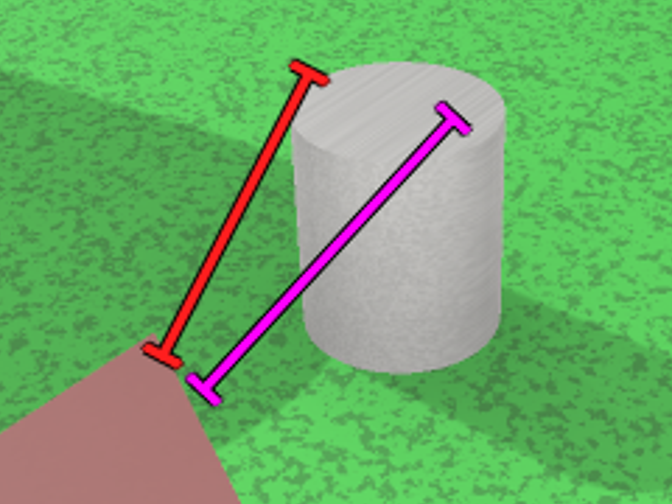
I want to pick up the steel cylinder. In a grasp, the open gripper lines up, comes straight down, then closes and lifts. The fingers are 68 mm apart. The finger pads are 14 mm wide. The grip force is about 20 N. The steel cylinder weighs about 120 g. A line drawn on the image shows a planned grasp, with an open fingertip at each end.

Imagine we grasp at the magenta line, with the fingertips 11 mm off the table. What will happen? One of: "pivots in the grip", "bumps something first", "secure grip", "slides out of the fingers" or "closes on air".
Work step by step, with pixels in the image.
Open fingertips: (203, 389) and (453, 118)
Way in: clear.
The fingers overlap it by 18 mm from their tips.
Width at the pads: 24 mm
Once gripped, the pads press on it head-on.
Weight: about 120 g
Center of mass: (400, 215), 7 mm horizontally from the middle of where it's gripped
The pads can hold that.
Answer: secure grip
